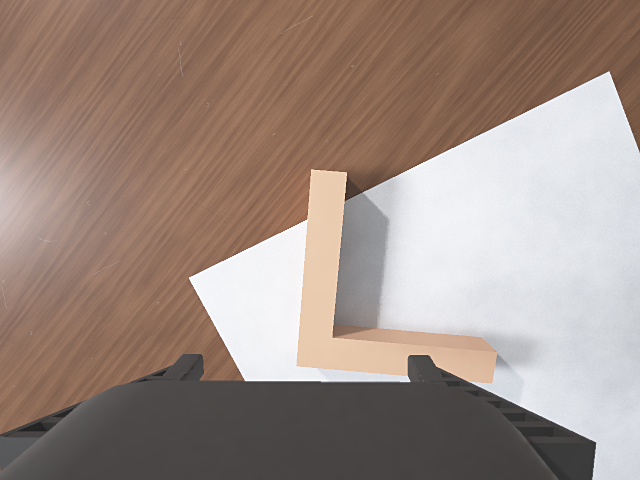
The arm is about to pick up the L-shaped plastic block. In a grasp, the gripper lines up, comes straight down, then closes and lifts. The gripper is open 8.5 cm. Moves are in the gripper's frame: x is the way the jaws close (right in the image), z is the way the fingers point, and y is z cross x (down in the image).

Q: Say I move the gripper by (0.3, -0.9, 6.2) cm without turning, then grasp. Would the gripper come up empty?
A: No.

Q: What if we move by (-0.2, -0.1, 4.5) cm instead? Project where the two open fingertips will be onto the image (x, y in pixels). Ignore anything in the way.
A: (229, 322) and (384, 323)

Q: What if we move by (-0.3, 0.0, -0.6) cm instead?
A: (190, 372) and (402, 373)

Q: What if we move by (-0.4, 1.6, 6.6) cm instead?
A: (235, 337) and (374, 337)

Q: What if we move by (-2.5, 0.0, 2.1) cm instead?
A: (168, 341) and (345, 342)
